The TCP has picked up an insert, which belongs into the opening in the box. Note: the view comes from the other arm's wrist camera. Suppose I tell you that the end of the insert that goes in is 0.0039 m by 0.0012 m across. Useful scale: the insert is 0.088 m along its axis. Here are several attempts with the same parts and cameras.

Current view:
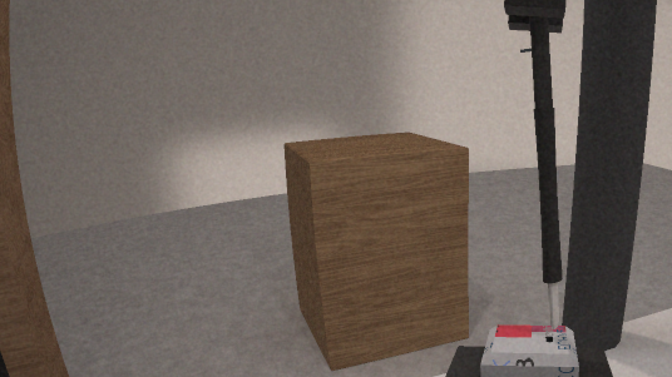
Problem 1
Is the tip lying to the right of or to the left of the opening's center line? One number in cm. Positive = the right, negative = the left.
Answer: 0.1
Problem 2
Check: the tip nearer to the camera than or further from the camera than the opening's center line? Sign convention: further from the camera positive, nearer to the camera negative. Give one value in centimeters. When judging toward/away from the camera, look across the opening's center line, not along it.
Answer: 0.2
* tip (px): [554, 328]

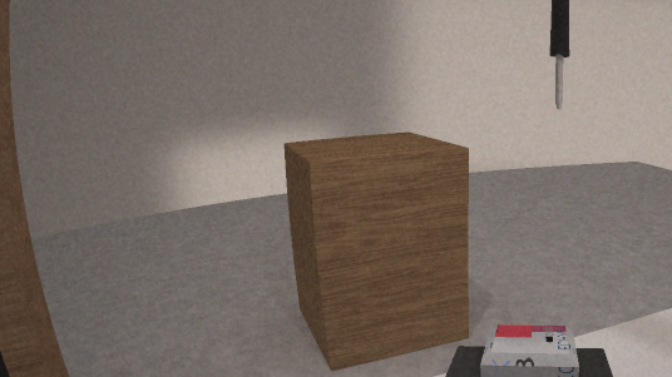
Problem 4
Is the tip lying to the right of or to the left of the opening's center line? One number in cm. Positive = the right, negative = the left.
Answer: 0.1
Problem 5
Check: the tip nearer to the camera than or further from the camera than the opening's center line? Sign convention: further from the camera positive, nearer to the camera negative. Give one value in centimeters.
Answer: 0.0
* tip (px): [558, 109]

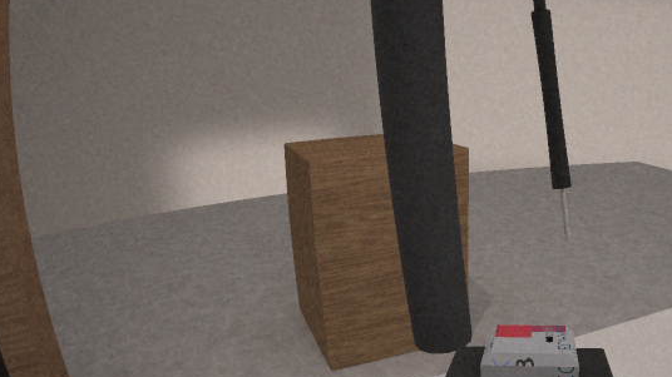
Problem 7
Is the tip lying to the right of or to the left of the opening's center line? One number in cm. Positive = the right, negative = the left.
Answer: 0.4
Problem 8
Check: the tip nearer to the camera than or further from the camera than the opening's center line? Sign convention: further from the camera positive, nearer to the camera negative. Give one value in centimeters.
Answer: 0.0
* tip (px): [567, 239]

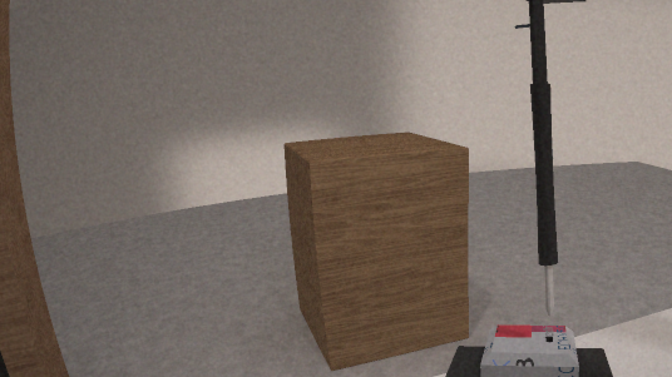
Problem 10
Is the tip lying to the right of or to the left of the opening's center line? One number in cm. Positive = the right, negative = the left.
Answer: 0.0
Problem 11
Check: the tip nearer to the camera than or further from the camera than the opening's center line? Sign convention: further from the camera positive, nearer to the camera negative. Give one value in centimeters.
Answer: -0.3
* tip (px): [550, 314]

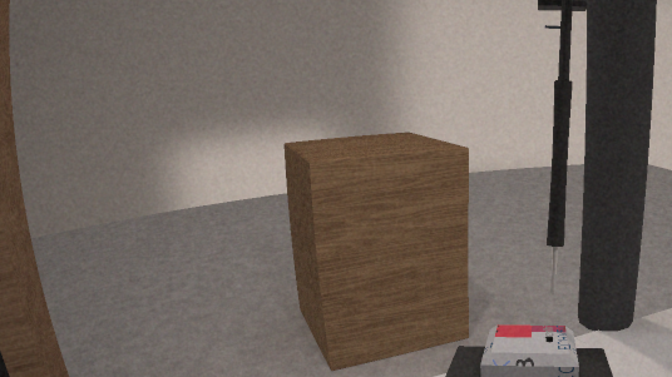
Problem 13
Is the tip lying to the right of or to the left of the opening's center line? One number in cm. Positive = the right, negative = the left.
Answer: 0.1
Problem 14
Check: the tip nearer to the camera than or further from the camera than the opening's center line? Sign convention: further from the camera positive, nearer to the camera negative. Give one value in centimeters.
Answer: 0.8
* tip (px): [552, 293]

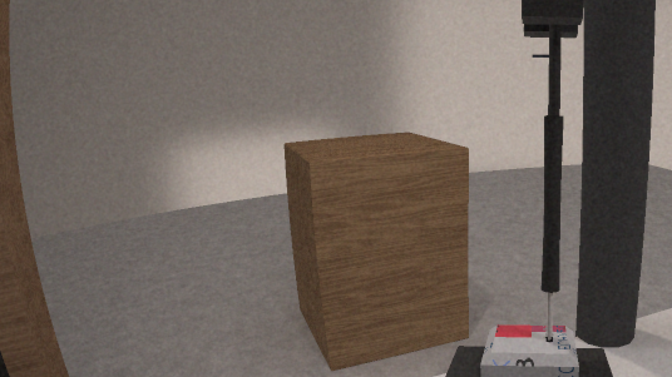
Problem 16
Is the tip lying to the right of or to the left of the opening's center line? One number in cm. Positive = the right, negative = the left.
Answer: 0.0
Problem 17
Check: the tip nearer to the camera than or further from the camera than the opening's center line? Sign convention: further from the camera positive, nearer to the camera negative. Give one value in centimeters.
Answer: 0.0
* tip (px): [549, 338]

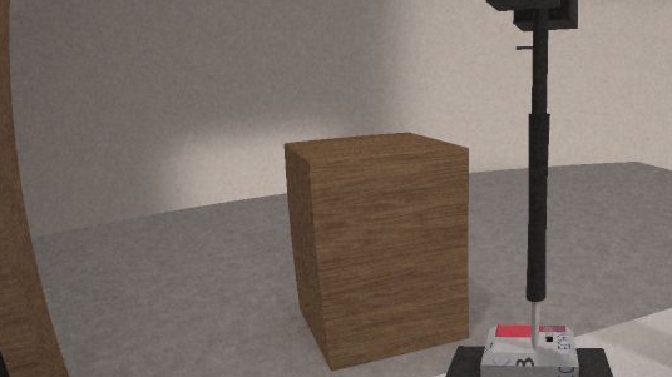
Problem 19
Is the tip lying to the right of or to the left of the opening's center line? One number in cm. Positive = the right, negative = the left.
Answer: -0.3
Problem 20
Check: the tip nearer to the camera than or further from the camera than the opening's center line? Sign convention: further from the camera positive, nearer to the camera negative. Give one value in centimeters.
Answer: -0.6
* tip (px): [535, 346]

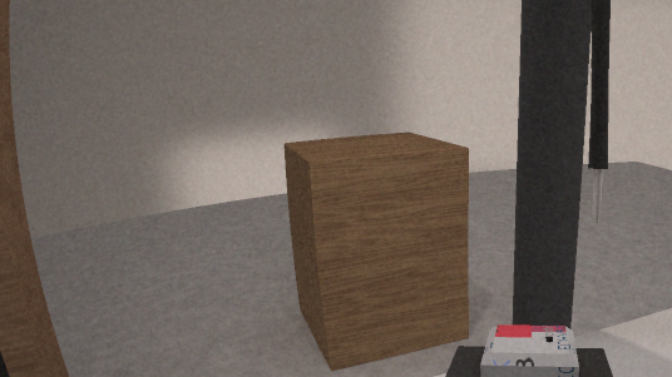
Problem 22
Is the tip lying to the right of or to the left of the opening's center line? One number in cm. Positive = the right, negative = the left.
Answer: 1.0
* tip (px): [596, 222]
